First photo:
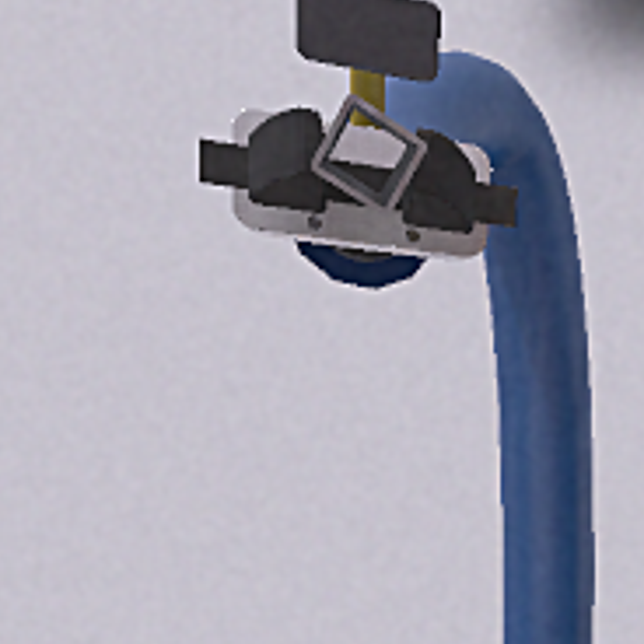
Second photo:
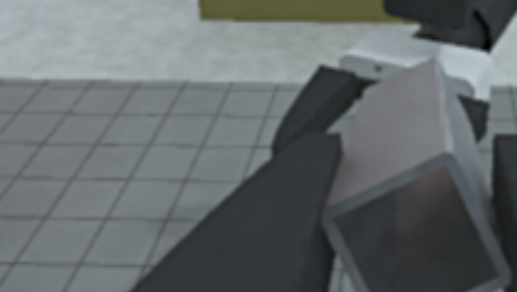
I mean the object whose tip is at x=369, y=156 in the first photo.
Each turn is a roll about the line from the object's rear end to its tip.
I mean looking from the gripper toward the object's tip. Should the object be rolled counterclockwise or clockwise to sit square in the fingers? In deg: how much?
26° clockwise

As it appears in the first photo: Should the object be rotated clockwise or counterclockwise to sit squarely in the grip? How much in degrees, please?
26° counterclockwise

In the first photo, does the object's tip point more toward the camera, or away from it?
Toward

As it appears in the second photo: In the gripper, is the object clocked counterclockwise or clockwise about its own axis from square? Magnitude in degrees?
26° counterclockwise

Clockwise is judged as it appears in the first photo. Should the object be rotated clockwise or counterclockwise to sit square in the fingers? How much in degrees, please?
26° counterclockwise
